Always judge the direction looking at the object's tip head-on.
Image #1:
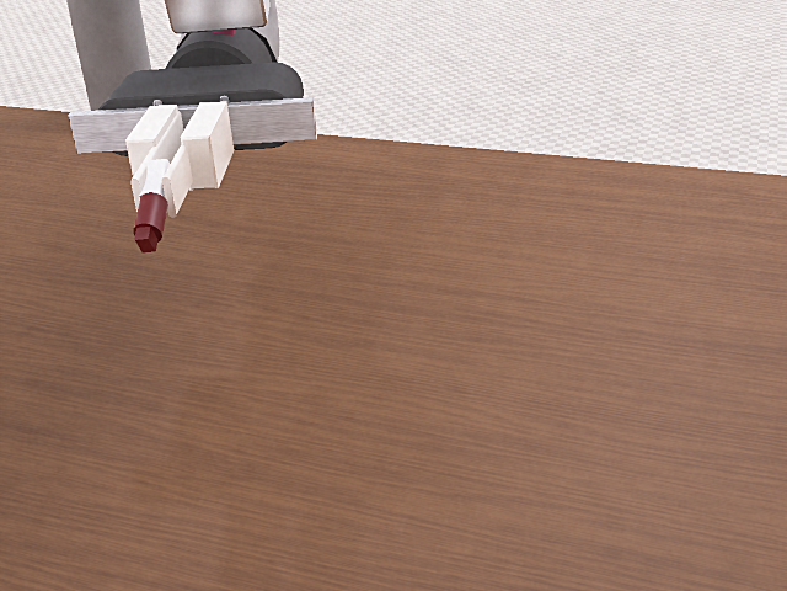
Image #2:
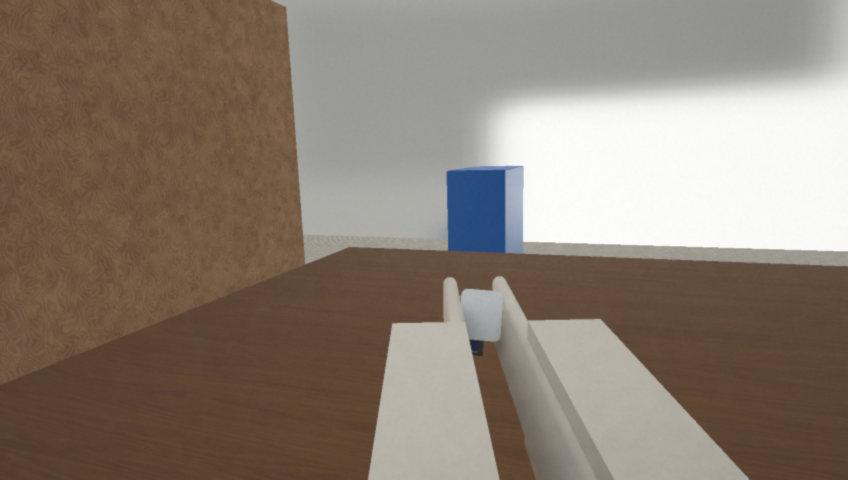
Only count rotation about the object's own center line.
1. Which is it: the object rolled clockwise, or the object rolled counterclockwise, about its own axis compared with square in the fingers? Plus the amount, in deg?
Counterclockwise, 6 deg
